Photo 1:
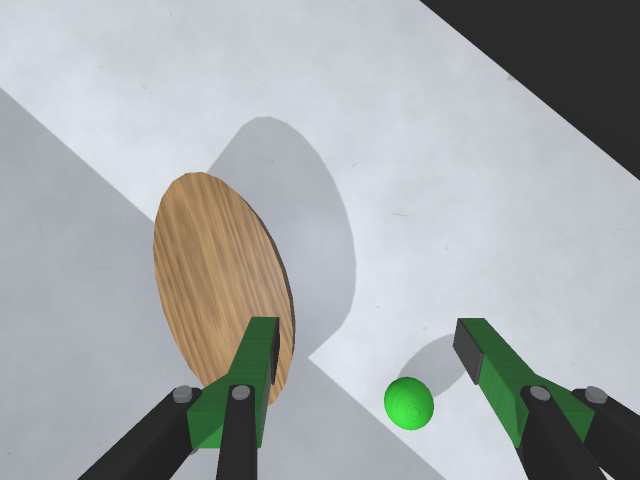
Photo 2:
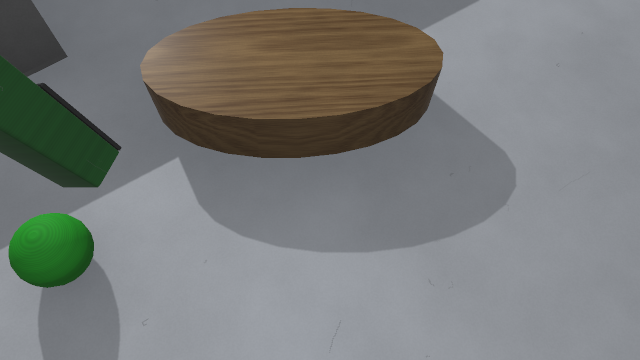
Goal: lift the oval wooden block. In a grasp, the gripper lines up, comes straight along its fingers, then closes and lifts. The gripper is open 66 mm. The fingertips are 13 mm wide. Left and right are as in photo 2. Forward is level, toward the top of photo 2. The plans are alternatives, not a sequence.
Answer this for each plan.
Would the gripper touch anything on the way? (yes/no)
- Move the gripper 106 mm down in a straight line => yes
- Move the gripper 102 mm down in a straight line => yes
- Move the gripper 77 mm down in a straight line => yes
